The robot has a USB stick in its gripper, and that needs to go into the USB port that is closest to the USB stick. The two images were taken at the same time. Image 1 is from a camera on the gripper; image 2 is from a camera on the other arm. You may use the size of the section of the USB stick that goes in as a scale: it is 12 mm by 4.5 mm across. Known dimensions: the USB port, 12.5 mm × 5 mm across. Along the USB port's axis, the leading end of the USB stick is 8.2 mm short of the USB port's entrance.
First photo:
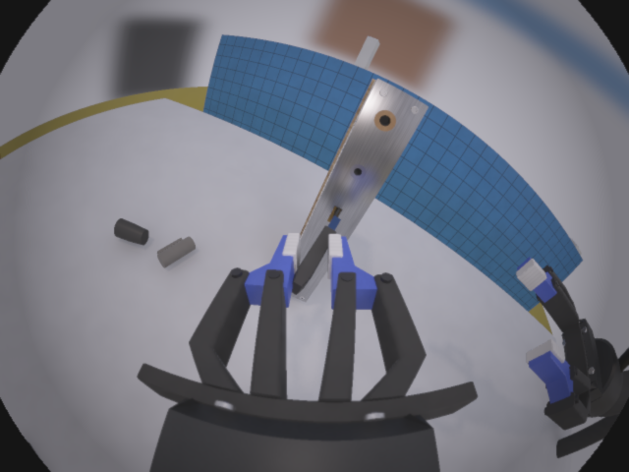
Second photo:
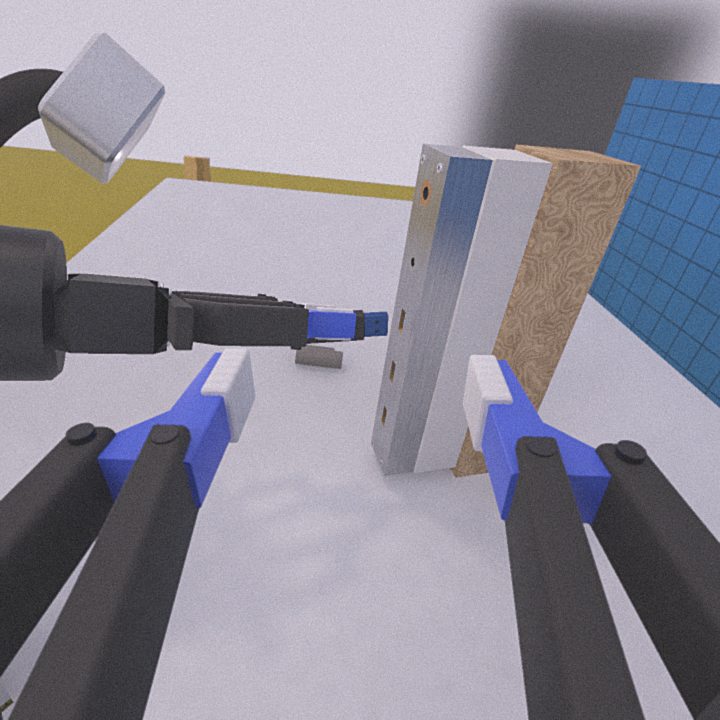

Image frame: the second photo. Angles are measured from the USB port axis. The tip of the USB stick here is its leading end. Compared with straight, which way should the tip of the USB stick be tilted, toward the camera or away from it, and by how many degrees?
Away from the camera, 11°
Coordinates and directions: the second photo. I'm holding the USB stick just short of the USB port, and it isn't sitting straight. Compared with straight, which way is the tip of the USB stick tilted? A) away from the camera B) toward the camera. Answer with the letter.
B
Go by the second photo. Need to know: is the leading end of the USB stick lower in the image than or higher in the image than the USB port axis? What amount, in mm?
Lower, 1 mm
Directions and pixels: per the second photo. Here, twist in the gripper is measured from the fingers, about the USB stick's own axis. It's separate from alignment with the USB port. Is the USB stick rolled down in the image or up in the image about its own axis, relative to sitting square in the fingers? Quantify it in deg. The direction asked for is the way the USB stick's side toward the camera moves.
Down, 22°
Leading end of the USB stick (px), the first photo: (333, 224)
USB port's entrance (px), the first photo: (334, 215)
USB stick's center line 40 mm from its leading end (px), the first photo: (304, 272)
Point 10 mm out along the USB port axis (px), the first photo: (331, 224)
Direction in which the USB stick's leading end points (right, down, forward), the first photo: [0.40, -0.60, 0.70]
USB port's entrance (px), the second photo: (401, 320)
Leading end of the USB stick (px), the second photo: (387, 323)
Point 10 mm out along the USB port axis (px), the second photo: (383, 321)
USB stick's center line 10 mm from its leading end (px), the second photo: (367, 324)
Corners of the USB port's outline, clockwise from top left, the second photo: (402, 307), (405, 312), (401, 333), (398, 329)
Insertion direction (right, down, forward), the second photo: [0.96, -0.06, 0.29]
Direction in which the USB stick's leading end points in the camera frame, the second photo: [0.99, -0.07, 0.10]
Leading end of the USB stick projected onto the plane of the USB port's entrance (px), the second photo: (402, 322)
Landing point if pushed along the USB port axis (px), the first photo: (335, 216)
